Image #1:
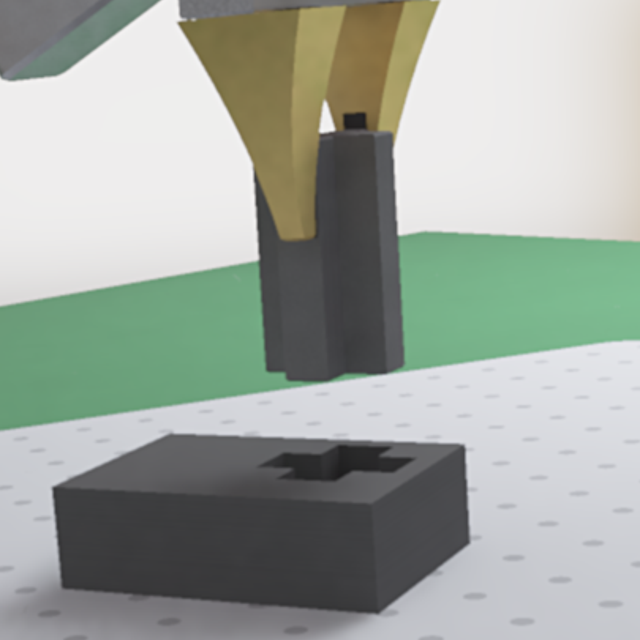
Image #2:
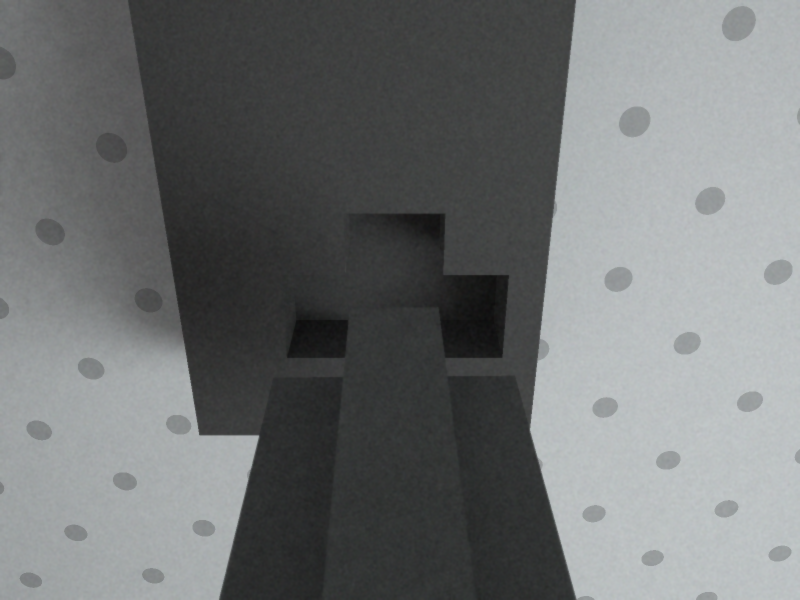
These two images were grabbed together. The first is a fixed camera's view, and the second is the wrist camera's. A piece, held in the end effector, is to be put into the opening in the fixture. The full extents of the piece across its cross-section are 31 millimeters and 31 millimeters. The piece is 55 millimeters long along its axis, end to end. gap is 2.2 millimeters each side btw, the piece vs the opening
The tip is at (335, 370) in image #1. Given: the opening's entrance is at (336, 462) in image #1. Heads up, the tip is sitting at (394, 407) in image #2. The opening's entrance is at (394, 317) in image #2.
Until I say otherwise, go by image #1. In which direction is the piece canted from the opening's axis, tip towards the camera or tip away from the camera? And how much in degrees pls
towards, 1°
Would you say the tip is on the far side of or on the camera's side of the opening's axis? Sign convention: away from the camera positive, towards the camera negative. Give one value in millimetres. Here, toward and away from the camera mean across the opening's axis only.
-0.3
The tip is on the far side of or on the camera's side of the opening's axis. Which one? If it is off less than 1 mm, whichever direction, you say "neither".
neither
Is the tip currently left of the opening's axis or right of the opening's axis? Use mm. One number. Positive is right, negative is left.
+1.0
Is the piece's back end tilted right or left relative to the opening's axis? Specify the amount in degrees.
0°
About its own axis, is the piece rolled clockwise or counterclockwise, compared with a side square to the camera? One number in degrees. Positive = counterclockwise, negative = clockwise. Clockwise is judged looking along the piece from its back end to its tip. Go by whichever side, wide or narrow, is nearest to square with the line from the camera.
-25
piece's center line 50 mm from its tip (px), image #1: (322, 156)
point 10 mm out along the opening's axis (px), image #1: (334, 421)
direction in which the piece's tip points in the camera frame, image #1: [0.07, 0.98, 0.21]
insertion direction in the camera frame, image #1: [0.07, 0.97, 0.22]
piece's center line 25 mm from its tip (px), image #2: (396, 555)
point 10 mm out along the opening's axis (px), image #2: (394, 351)
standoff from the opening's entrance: 22.3 mm
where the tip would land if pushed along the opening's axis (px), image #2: (395, 323)
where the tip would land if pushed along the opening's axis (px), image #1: (341, 462)
